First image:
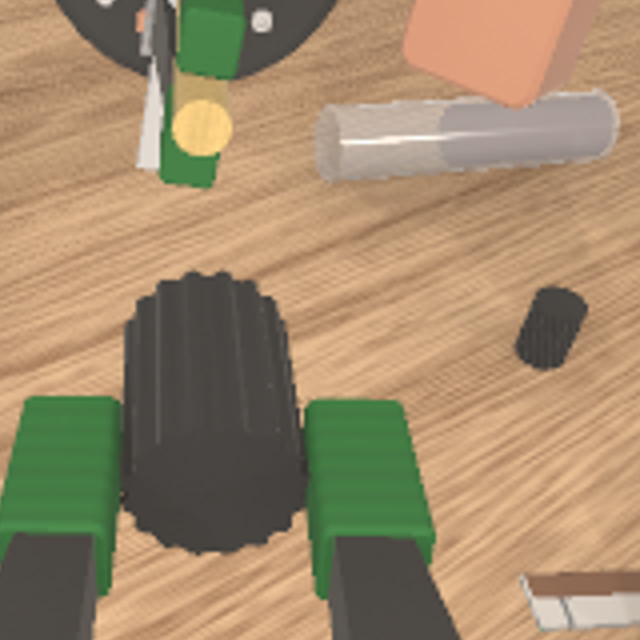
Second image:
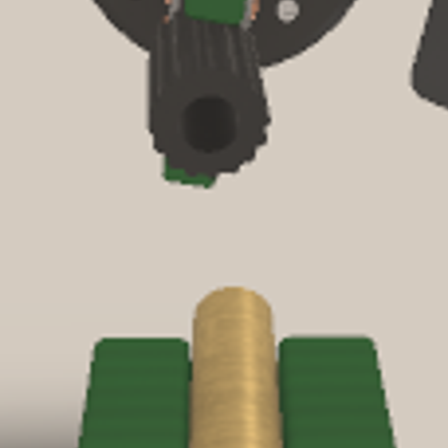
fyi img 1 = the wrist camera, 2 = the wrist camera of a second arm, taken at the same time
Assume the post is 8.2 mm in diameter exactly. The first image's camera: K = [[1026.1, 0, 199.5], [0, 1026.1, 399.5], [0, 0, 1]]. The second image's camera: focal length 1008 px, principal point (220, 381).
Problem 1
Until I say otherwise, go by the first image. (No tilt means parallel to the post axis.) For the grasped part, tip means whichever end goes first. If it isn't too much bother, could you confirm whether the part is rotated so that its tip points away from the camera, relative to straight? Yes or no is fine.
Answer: No
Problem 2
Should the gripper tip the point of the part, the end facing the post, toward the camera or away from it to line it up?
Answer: Away from it
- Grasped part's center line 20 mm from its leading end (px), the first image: (213, 473)
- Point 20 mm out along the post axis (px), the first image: (203, 195)
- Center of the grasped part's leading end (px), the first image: (205, 336)
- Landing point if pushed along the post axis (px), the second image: (206, 317)
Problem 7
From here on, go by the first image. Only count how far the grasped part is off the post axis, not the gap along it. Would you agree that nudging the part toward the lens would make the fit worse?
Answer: No
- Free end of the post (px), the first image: (202, 128)
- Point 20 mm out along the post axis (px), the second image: (231, 223)
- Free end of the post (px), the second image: (233, 320)
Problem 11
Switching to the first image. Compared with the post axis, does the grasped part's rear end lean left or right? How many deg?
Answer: Right, 2°
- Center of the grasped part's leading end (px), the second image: (209, 124)
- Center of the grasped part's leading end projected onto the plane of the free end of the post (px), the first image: (201, 147)
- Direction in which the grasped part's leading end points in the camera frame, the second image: [0.06, 0.65, -0.76]
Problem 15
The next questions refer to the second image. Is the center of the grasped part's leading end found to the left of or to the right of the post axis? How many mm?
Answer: Left, 3 mm
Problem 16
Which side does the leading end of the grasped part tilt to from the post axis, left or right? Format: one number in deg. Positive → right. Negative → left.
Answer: 3
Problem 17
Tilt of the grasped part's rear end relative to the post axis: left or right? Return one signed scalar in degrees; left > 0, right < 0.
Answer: 3
